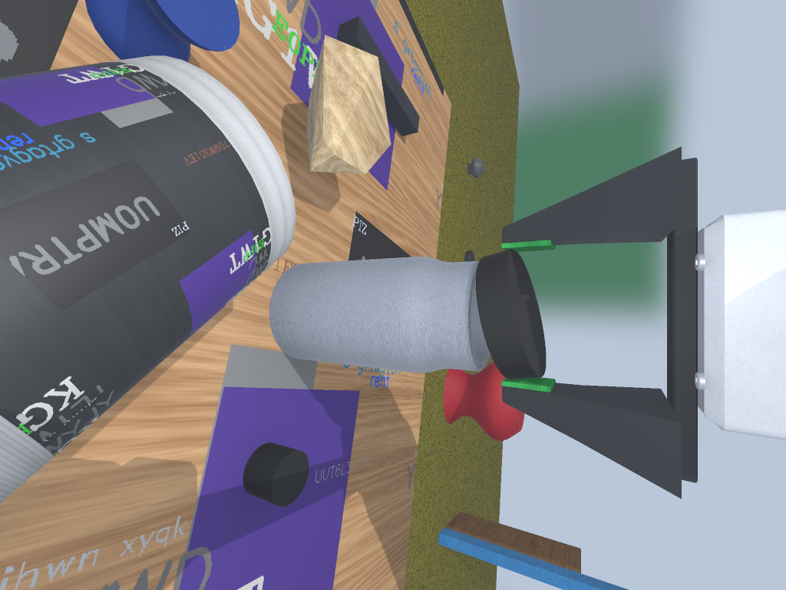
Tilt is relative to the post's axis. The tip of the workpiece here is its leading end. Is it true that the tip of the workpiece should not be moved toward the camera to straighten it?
No
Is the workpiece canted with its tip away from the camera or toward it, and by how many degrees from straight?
Tip away from the camera, 4°
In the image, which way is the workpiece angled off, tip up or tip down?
Tip down
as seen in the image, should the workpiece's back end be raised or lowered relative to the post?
it should be lowered.
